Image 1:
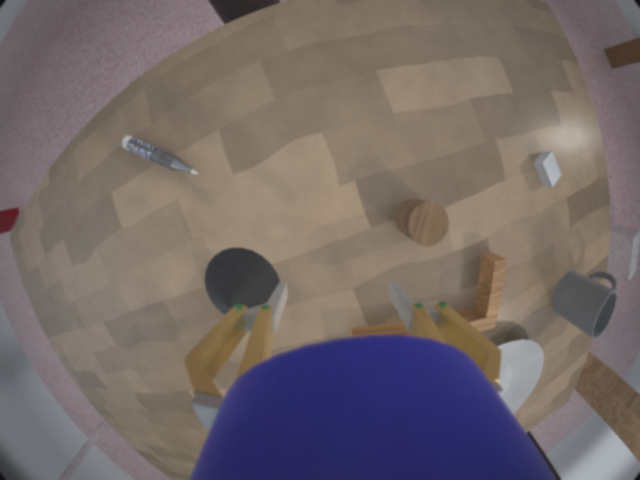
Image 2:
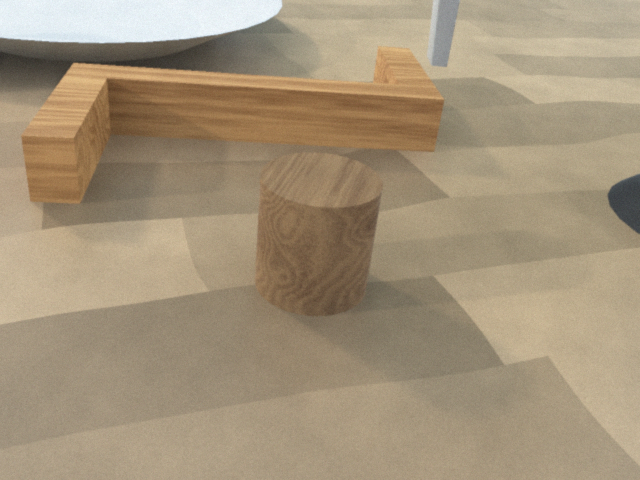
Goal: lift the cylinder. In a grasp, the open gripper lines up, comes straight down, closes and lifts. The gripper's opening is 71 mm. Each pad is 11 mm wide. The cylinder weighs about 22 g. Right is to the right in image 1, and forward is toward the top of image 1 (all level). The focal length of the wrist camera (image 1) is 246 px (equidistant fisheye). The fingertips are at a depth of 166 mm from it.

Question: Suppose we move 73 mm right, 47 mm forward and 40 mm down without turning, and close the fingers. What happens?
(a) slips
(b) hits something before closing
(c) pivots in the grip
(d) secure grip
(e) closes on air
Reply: d

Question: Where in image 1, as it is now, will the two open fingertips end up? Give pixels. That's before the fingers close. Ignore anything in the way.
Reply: (383, 214) and (458, 217)

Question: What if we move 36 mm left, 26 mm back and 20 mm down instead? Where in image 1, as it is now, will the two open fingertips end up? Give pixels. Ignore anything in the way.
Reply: (249, 306) and (335, 308)
